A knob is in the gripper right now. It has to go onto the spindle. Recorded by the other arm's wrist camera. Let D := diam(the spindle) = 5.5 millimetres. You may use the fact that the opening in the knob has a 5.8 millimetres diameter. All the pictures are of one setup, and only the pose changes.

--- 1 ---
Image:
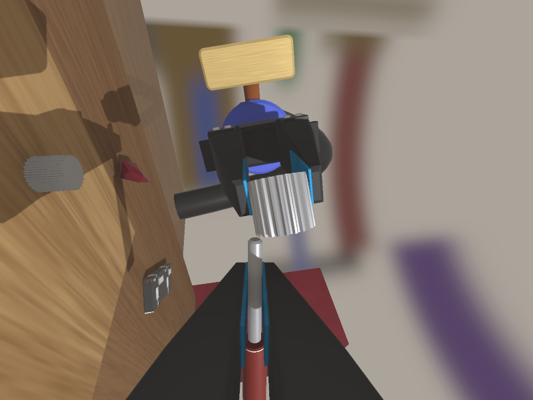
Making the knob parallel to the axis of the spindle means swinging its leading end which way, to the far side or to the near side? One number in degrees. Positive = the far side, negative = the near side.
12
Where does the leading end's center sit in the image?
(285, 229)
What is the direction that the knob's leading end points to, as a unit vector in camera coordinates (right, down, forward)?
[0.18, 0.98, 0.03]

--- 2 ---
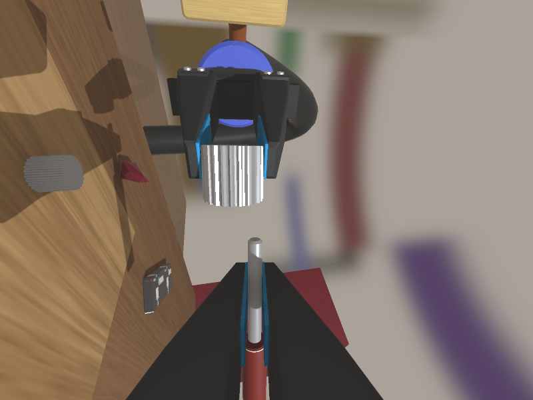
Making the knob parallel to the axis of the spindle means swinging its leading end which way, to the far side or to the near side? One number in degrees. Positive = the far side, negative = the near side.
0
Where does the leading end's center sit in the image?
(233, 199)
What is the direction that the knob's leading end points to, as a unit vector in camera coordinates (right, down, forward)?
[-0.02, 0.97, 0.24]

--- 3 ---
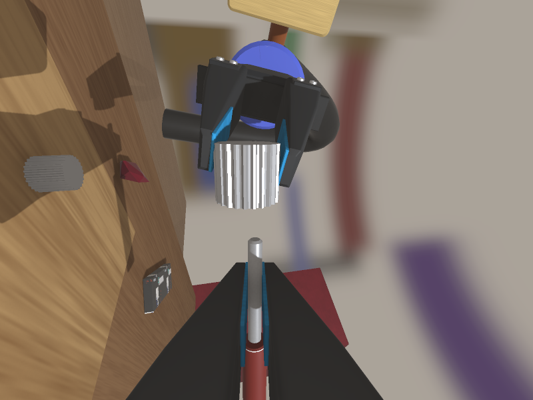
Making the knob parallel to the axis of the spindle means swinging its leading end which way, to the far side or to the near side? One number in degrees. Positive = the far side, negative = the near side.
-3
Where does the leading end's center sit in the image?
(247, 199)
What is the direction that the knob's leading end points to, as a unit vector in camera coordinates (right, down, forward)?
[-0.02, 0.96, 0.29]

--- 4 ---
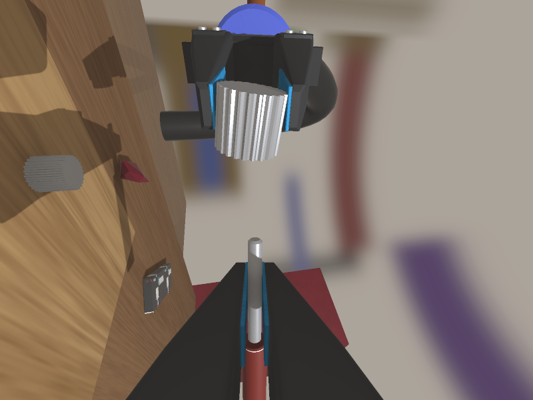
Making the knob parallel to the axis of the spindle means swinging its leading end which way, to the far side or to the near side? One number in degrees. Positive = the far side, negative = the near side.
-19
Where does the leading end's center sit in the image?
(246, 148)
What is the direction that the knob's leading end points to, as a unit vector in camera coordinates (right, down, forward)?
[-0.15, 0.83, 0.54]

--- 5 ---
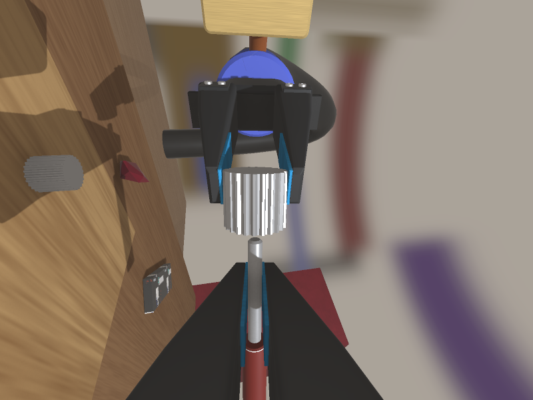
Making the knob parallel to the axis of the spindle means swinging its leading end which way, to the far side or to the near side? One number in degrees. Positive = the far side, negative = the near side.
0
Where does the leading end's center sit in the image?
(255, 224)
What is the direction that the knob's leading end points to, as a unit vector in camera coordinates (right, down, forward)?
[-0.02, 0.97, 0.24]

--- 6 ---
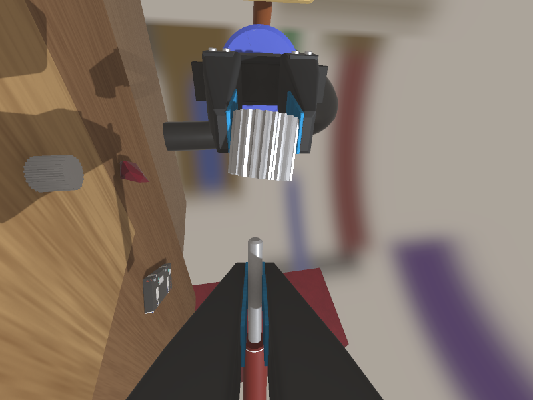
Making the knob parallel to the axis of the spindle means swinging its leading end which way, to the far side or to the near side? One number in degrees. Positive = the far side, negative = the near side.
3
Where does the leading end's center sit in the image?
(260, 175)
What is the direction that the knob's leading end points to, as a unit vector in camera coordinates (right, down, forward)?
[-0.11, 0.98, 0.18]

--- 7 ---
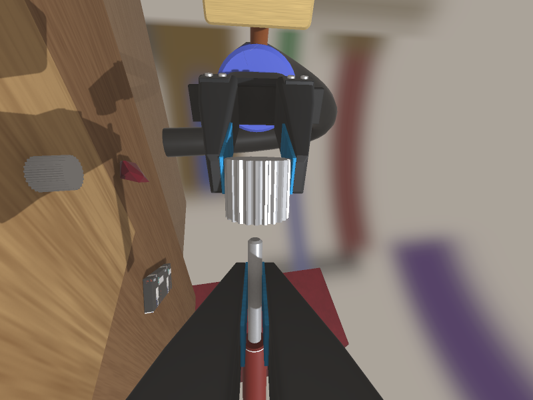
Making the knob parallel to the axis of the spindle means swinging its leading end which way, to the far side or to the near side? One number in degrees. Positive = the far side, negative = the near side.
0
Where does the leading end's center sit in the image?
(257, 214)
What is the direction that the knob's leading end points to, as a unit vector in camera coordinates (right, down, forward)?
[-0.02, 0.97, 0.24]

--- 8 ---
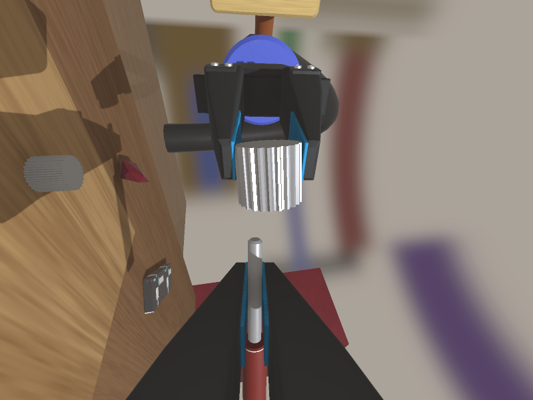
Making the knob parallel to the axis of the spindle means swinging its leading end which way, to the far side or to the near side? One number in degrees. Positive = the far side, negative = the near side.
-6
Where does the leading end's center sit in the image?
(270, 199)
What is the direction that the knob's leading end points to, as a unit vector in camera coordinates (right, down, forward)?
[0.05, 0.94, 0.34]
